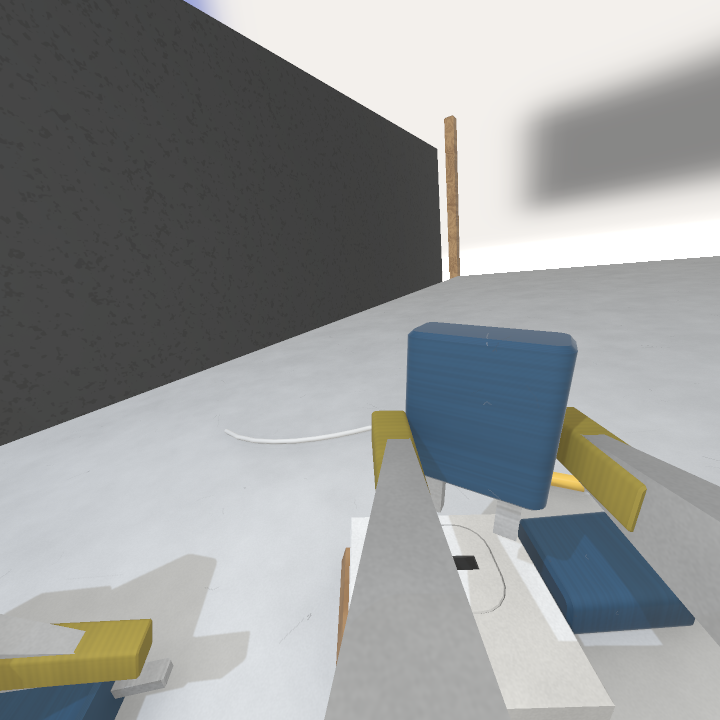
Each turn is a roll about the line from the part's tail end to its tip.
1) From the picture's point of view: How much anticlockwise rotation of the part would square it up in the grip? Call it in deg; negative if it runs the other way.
31.2
